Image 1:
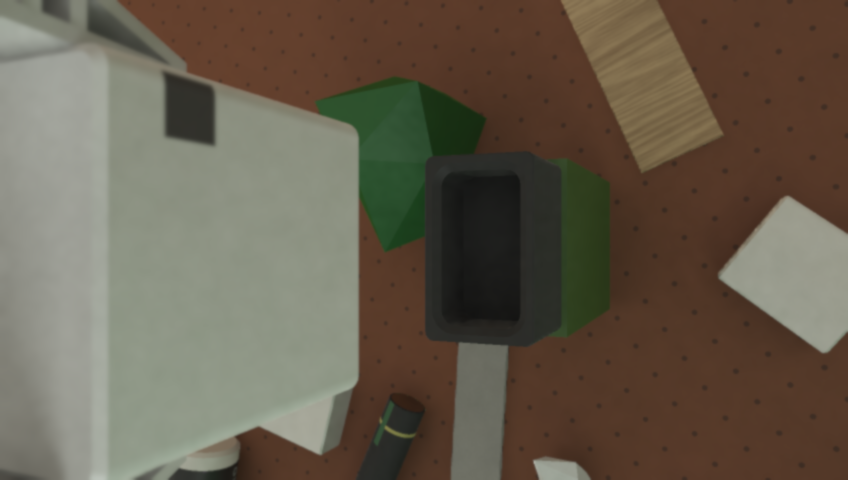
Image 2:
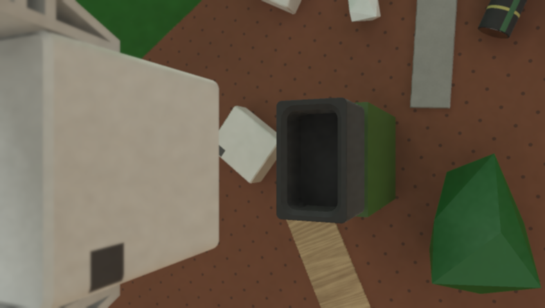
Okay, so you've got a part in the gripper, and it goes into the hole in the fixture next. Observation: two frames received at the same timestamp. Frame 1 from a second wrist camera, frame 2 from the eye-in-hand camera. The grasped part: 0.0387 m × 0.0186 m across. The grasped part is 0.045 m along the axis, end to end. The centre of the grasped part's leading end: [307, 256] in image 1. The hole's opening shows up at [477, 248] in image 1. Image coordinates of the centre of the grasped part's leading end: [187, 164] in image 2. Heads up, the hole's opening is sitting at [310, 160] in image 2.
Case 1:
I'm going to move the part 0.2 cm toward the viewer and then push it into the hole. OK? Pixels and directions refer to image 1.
Not yet. That move goes the wrong way. Shift the part 0.2 cm away from the viewer. Then push it straight in.
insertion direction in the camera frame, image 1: [0.40, 0.00, 0.92]
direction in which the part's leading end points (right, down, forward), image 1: [0.41, 0.00, 0.91]
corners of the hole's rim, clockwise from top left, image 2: [285, 110], [336, 107], [336, 213], [285, 210]
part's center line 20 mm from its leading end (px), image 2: [126, 166]
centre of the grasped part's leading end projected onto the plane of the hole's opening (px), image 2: [305, 159]
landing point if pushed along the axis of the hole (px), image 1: [484, 249]
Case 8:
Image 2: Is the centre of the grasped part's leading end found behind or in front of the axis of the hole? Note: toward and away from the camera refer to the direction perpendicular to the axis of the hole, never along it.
behind
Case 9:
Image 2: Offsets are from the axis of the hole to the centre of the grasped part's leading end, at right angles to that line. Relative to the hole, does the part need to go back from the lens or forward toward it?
Forward toward the lens, 2 mm.
